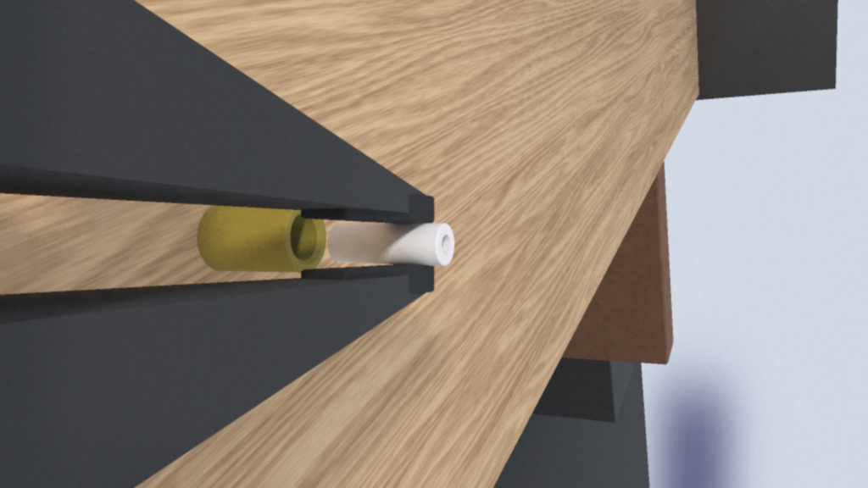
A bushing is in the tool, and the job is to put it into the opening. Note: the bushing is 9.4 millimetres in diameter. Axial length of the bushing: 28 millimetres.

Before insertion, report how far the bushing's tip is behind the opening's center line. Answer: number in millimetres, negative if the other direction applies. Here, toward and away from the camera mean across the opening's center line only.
-4.7
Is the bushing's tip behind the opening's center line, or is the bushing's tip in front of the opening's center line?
In front
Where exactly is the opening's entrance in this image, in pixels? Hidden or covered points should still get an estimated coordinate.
(307, 237)
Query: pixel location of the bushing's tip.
(338, 242)
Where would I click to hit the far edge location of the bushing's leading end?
(349, 242)
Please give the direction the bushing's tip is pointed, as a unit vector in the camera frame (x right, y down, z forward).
[-0.90, -0.02, 0.44]
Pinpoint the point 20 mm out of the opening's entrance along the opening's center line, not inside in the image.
(375, 236)
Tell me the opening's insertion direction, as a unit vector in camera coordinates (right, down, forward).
[-0.90, 0.00, 0.43]
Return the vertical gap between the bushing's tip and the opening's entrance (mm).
12.5
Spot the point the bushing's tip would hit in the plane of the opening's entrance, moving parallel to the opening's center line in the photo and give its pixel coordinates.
(295, 242)
